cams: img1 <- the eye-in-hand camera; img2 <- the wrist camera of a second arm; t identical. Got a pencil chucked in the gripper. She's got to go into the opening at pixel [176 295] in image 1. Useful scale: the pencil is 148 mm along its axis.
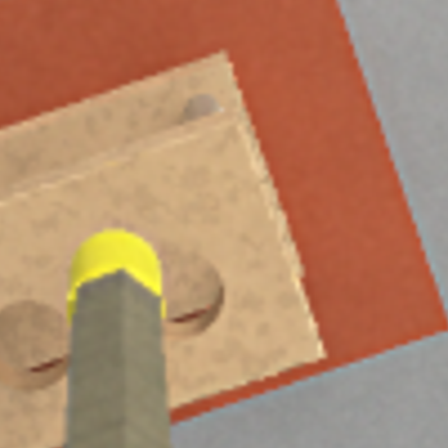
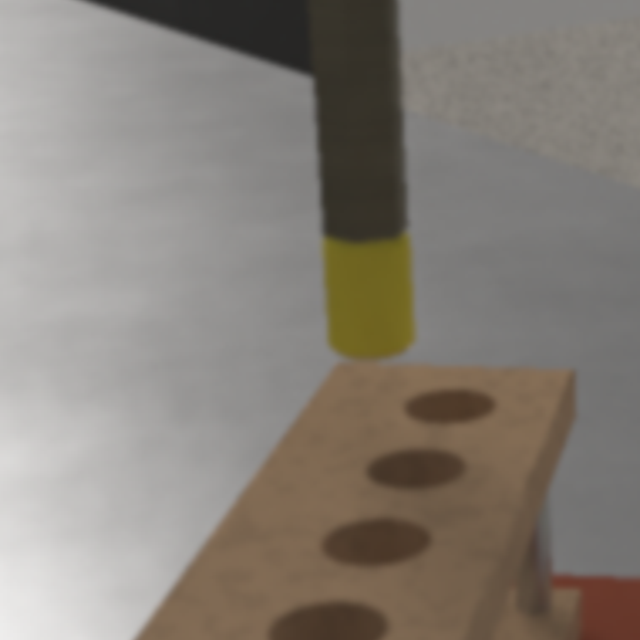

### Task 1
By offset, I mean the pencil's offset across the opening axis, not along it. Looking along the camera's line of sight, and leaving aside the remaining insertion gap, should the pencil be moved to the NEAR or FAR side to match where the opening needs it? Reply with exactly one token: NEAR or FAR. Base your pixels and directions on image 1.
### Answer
FAR
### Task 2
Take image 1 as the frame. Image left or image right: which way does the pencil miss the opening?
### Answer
Image left
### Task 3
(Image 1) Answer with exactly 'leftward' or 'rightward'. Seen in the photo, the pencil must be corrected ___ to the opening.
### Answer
rightward
